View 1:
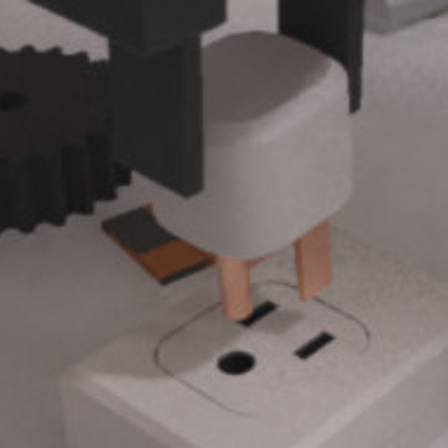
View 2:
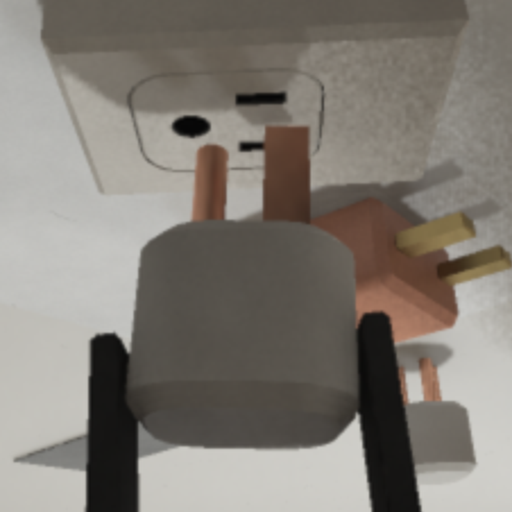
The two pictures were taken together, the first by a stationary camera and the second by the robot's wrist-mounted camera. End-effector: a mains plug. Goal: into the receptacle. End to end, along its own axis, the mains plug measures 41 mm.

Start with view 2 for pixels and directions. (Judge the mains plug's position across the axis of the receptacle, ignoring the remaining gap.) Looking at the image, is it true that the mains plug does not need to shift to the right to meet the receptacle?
Yes

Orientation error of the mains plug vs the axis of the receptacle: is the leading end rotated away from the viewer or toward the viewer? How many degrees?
0 degrees

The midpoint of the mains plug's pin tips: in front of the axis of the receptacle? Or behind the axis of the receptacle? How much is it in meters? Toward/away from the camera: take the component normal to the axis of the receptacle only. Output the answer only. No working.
0.003 m in front

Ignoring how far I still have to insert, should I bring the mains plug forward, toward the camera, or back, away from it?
I should bring it back.

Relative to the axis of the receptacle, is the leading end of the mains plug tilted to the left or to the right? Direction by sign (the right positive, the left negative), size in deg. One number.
4

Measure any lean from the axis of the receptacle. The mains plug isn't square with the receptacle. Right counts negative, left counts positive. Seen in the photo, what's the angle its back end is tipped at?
4°

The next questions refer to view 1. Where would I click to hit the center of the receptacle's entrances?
(263, 344)

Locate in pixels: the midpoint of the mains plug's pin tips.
(264, 293)

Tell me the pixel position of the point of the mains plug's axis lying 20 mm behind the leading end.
(254, 192)

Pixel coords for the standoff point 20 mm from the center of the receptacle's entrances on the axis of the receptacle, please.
(259, 241)

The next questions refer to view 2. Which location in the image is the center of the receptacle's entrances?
(228, 125)

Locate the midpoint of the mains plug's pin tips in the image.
(252, 151)

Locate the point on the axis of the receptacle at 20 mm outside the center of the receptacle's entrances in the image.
(232, 239)

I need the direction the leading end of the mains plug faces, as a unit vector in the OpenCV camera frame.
[0.02, -0.87, 0.49]

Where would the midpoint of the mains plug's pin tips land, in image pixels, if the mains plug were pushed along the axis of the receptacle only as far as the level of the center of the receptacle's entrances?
(250, 113)

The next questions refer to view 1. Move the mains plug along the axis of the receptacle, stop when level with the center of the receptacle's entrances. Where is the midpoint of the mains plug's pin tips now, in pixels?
(265, 327)
